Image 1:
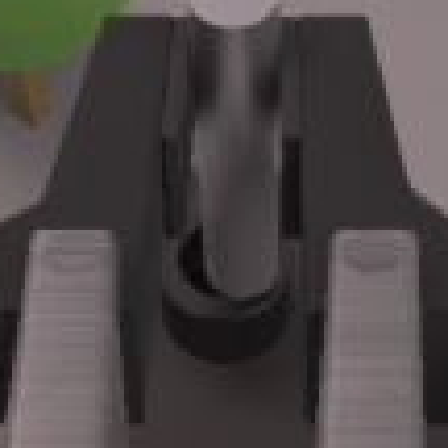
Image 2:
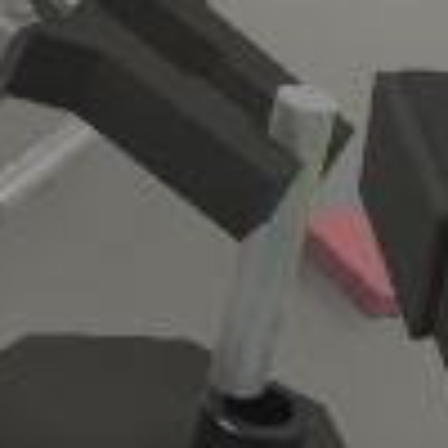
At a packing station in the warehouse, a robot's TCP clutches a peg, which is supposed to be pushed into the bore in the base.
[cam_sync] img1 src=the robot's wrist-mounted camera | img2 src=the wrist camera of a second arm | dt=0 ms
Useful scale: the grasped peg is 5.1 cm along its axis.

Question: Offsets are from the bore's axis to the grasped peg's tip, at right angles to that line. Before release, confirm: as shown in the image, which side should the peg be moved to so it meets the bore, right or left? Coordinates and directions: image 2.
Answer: Right

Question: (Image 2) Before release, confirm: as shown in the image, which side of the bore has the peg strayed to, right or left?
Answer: Left

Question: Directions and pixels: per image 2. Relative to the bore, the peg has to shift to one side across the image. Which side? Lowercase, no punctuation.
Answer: right
